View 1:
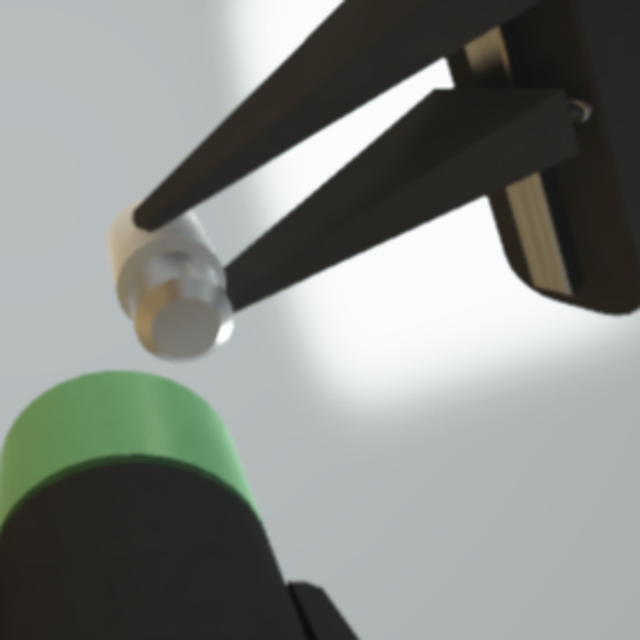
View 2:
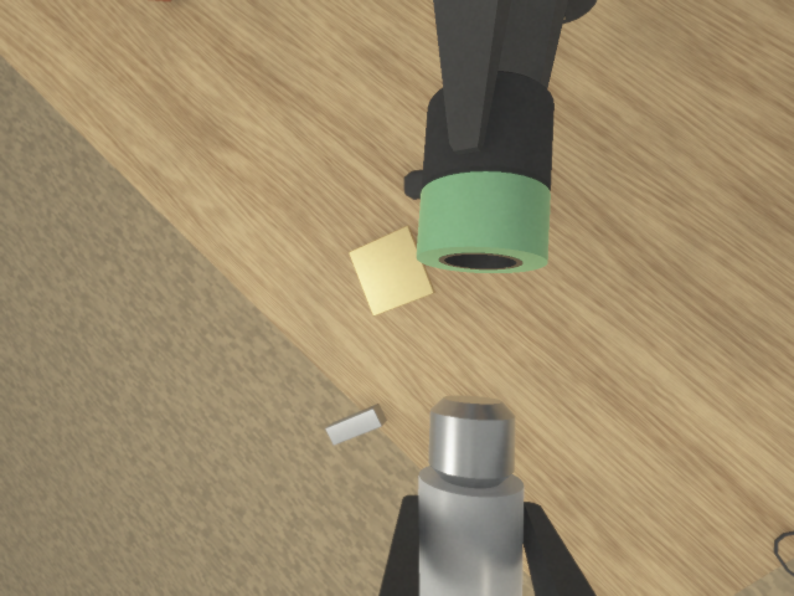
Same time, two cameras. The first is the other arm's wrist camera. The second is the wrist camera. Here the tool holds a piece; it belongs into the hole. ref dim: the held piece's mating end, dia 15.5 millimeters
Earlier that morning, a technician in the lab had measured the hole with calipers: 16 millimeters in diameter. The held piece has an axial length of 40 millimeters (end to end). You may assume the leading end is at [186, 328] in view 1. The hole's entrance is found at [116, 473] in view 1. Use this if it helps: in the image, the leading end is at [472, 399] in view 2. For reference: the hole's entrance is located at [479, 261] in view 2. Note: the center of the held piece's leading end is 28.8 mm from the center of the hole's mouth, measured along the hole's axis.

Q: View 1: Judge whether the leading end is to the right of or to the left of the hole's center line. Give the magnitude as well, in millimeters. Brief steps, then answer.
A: Leading end at [186, 328], hole at [116, 473]
Gap along the axis ≈ 28.8 mm
Pushed straight in, it lands at [229, 446]
Its miss has a component of 115.5 px to the right
Scale that way ≈ 8.35 px/mm
Offset = 115.5 / 8.35 = 13.8 mm
So: Right, 13.8 mm

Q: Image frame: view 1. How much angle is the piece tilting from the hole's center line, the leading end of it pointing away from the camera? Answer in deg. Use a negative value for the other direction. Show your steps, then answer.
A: Leading end at [186, 328]
30 mm back along its center line: [156, 247]
If it were straight, that would be at [158, 252]
The difference has a component of 4.4 px nearer to the camera
At about 4.77 px/mm, that's 4.4 / 4.77 = 0.9 mm
Its back end leans asin(0.9 / 30) = 2° that way, so its leading end points further from the camera
So: 2

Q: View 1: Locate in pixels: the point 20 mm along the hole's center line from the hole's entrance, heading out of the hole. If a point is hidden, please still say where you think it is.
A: [104, 381]

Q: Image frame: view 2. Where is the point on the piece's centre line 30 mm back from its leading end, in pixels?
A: [467, 571]

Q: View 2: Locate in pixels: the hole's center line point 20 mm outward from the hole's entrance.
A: [474, 351]

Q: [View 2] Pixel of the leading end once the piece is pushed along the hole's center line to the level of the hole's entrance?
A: [481, 247]

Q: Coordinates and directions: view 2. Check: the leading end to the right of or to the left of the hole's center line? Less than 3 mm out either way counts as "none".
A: none
